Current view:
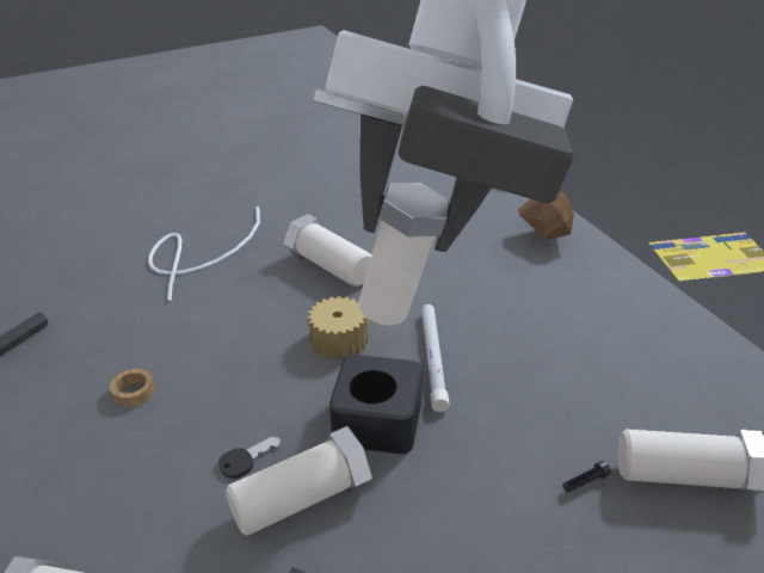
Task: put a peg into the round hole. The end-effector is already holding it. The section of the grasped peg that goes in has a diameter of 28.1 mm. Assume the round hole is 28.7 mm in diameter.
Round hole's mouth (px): (372, 386)
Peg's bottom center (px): (382, 310)
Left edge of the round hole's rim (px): (349, 387)
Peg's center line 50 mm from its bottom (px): (405, 238)
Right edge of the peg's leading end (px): (403, 314)
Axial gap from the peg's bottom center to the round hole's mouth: 56.3 mm
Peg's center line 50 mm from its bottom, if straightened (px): (380, 234)
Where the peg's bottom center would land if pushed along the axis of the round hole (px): (383, 383)
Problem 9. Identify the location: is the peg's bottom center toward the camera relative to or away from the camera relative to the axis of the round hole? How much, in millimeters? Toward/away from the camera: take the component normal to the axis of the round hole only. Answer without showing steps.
Away, 2.3 mm
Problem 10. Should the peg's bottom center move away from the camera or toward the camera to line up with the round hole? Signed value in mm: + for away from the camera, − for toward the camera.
-2.3
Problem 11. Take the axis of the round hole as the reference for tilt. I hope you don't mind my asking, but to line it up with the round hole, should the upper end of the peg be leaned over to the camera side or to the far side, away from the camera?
Far side
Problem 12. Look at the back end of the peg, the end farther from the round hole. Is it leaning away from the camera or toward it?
Toward it
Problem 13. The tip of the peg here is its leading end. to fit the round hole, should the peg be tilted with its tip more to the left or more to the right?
right
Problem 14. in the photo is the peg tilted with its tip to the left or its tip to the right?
left
